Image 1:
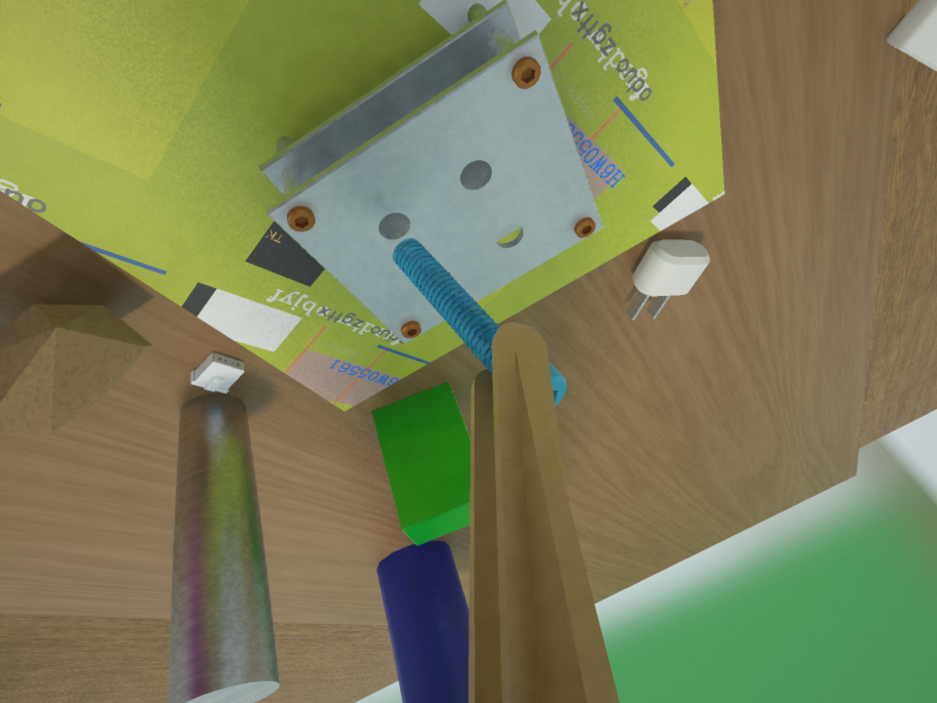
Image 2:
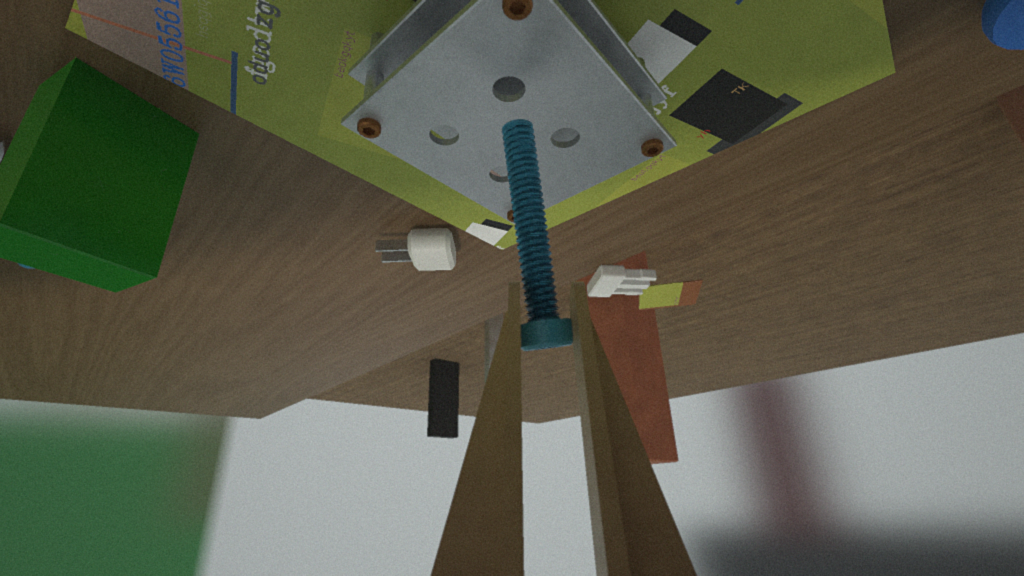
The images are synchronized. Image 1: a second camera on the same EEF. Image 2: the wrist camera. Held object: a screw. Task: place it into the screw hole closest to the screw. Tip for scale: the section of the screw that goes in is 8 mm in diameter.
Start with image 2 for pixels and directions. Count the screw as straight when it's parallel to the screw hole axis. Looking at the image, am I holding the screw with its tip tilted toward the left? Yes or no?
Yes
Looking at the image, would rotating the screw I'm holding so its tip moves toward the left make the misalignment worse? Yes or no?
Yes
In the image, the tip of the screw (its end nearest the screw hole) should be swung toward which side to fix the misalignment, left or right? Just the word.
right
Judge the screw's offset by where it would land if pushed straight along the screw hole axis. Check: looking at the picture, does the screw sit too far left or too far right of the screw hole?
Too far right
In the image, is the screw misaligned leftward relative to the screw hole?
No
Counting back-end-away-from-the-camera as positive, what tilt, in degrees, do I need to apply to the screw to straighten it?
-14.5 degrees
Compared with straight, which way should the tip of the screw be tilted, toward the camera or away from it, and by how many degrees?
Away from the camera, 14.5°
